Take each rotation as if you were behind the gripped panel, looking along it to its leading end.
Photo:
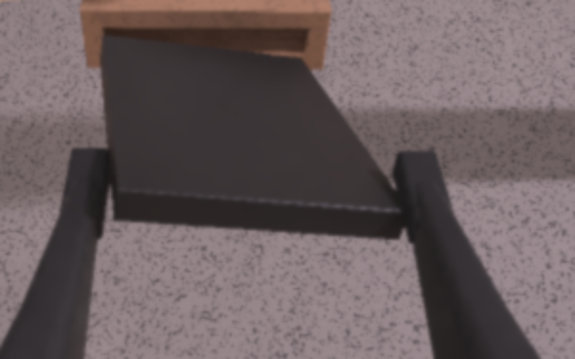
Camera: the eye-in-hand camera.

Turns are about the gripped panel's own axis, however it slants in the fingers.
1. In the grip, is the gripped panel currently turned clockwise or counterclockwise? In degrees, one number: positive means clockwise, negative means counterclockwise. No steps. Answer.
10

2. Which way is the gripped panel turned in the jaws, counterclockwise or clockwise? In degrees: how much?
clockwise, 10°

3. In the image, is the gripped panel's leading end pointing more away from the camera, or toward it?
away
